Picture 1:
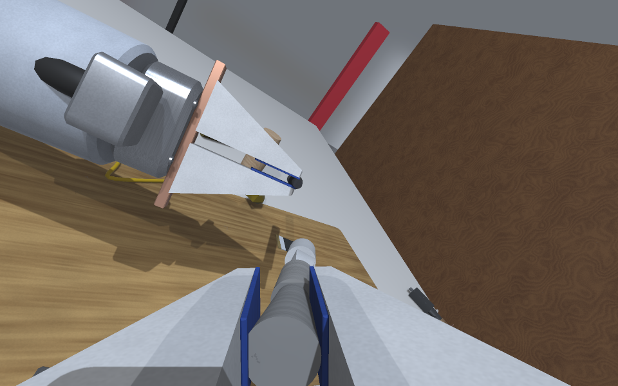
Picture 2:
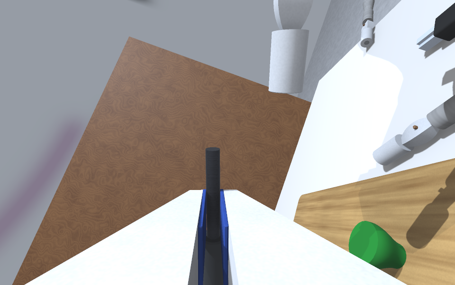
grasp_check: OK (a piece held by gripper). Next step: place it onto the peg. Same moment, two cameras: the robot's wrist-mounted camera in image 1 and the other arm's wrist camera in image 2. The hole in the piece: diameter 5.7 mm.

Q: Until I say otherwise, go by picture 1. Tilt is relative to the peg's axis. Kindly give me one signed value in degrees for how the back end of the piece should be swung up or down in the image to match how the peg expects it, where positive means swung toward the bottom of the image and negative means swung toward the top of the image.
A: +3.7°

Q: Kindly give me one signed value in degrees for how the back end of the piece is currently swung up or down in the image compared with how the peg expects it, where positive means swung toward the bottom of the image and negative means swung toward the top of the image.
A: -3.7°

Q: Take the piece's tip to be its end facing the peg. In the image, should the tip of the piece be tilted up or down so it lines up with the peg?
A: up

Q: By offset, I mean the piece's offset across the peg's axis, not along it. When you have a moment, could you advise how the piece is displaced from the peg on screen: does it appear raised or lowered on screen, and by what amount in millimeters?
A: Lowered, 33.5 mm

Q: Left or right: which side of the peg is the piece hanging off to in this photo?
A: right

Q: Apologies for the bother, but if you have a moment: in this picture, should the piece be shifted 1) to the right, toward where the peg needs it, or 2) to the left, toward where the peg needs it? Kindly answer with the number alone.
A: 2

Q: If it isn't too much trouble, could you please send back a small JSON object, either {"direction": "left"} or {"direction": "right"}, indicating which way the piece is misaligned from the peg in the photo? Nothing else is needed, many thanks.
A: {"direction": "right"}

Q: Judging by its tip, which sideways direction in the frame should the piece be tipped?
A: Left

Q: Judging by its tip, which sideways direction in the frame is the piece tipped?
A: Right
